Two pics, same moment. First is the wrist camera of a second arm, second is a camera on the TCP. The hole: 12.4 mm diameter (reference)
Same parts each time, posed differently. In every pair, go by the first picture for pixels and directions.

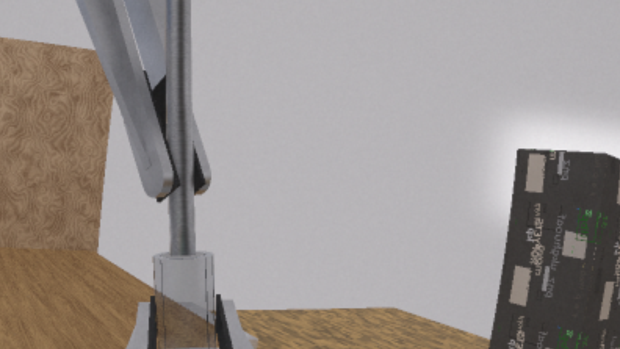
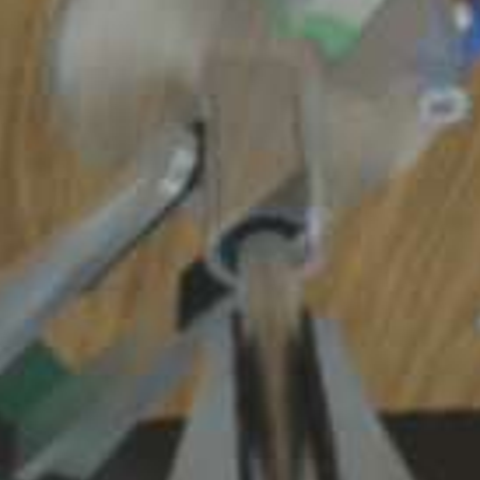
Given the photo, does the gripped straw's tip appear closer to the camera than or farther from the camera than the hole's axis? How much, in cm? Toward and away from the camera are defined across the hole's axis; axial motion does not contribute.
0.00 cm
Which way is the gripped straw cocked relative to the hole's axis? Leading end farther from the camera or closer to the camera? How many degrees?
0°

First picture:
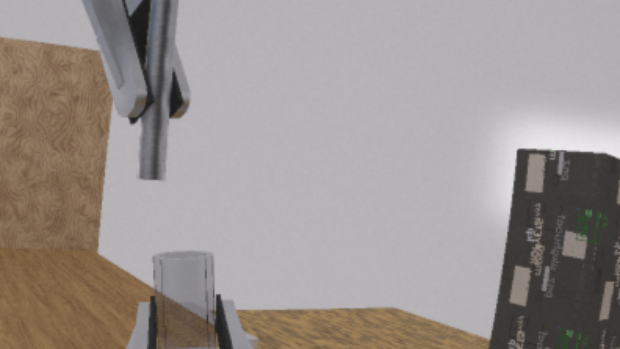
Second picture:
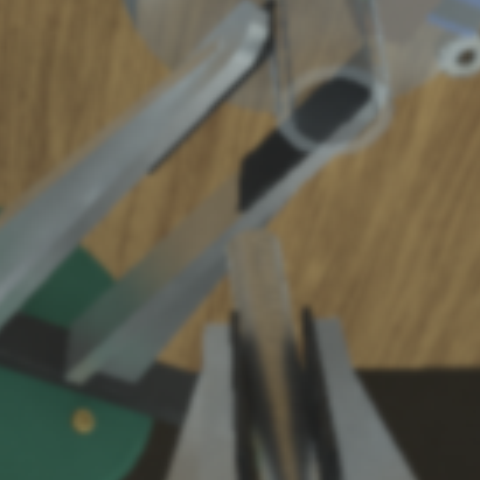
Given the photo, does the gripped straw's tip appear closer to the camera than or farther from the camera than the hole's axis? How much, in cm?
1.09 cm closer

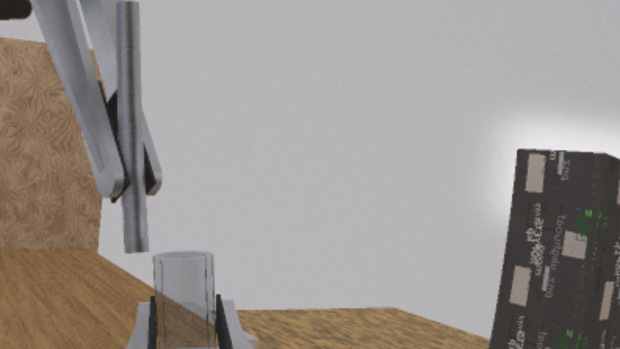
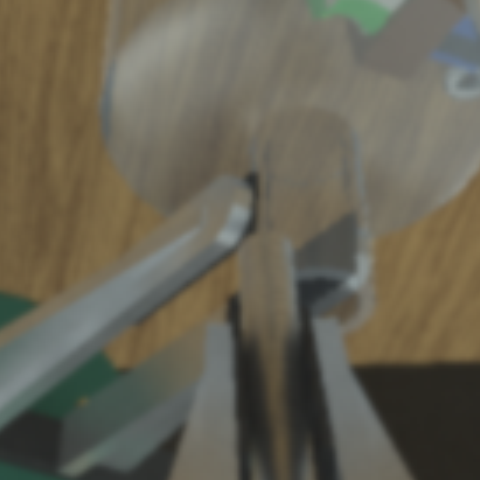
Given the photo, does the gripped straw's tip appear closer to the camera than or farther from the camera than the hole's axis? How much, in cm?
0.70 cm farther
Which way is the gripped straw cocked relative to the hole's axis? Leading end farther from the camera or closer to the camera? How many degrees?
4° closer
